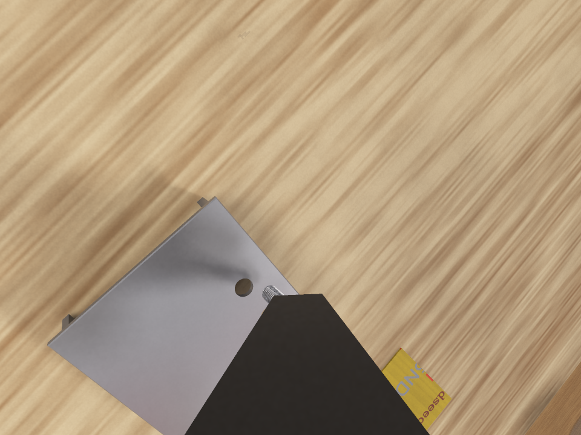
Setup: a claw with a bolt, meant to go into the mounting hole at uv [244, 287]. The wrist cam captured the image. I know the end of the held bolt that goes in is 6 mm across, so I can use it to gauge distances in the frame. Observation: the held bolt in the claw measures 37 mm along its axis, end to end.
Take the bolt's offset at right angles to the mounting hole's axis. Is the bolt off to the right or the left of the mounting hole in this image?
The right
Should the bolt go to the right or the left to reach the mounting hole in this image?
The left
